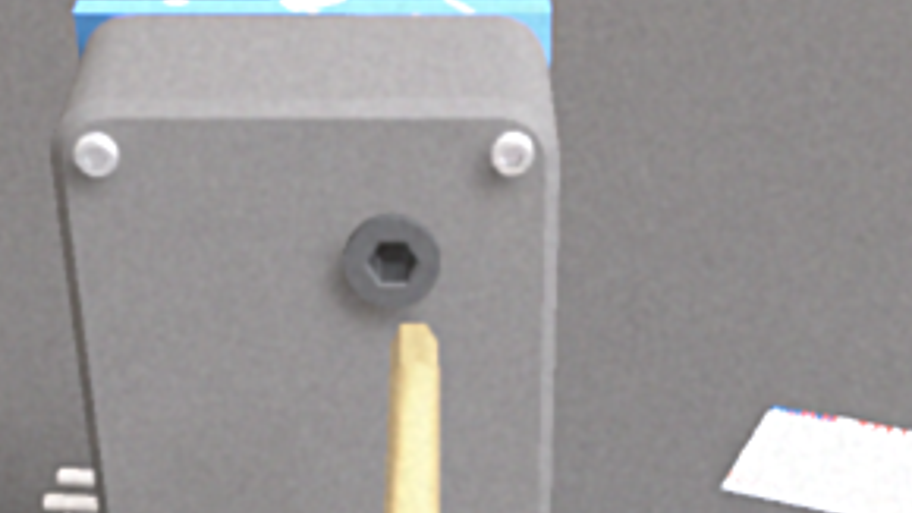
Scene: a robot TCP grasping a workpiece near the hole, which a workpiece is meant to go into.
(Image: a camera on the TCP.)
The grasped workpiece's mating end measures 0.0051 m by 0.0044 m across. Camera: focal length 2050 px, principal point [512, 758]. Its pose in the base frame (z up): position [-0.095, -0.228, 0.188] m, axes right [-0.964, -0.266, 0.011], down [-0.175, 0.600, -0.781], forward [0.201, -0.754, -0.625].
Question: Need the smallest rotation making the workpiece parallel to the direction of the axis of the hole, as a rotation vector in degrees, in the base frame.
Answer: [-2, -1, 0]
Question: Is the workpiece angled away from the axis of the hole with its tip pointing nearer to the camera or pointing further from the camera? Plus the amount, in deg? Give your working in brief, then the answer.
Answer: If it were straight, the workpiece would be seen about 27° from end-on
It's seen about 25° from end-on
Its tail end leans 27 - 25 = 2° nearer to the camera, so its tip points further from the camera
=> Further, 2°
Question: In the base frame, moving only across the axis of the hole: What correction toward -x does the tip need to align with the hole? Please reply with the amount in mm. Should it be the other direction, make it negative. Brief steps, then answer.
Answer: Move to the right ≈ -2.5 mm, along [-0.95, -0.30, -0.04]
Move further from the camera ≈ -0.2 mm, along [0.04, 0.01, -1.00]
x: -2.5 × -0.95 + -0.2 × 0.04 = 2.4 mm
=> -2.4
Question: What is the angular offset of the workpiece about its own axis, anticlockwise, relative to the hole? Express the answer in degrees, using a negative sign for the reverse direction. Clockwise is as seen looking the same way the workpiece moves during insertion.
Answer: 0
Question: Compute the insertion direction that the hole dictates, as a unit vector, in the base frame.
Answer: [0.30, -0.95, 0.00]
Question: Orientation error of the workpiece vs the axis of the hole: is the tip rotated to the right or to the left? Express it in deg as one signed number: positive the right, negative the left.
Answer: 0
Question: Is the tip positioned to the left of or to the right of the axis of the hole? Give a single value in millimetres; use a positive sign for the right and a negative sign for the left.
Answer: 2.5
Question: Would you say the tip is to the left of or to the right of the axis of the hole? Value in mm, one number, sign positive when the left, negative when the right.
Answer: -2.5
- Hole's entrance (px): [392, 264]
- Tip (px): [414, 342]
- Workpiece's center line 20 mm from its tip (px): [412, 429]
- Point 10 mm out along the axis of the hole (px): [391, 304]
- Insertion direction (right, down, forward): [-0.03, -0.62, 0.78]
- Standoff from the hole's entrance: 18.6 mm
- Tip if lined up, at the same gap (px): [390, 340]
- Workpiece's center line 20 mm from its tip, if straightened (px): [413, 436]
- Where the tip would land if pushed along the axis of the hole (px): [414, 266]
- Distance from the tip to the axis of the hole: 2.5 mm
